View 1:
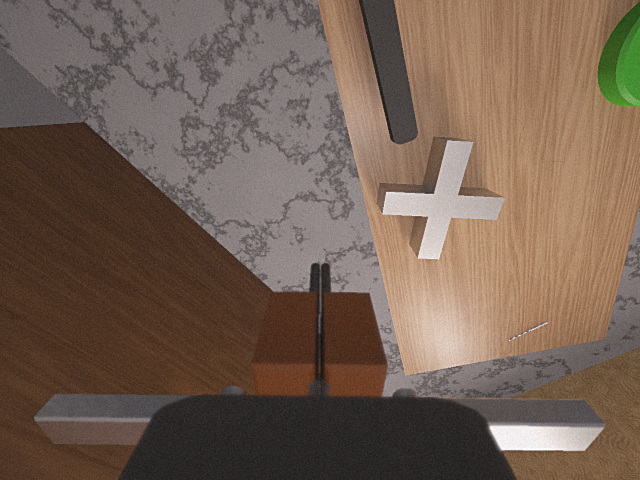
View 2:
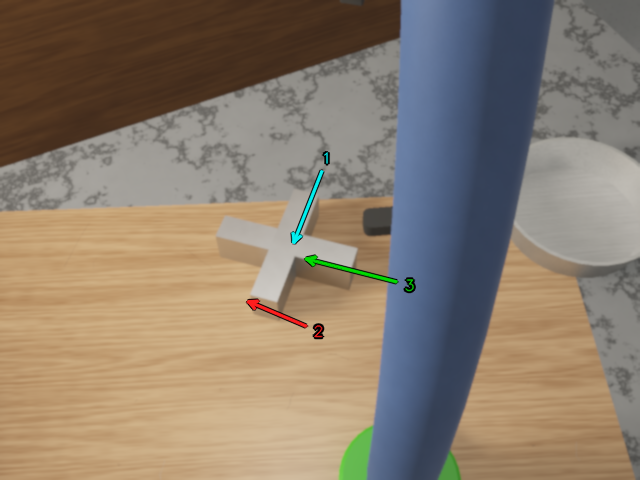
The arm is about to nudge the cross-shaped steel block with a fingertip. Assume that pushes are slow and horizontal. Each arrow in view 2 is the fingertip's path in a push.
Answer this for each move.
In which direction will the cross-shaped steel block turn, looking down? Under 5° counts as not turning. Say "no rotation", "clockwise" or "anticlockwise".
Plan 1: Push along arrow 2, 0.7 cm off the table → clockwise
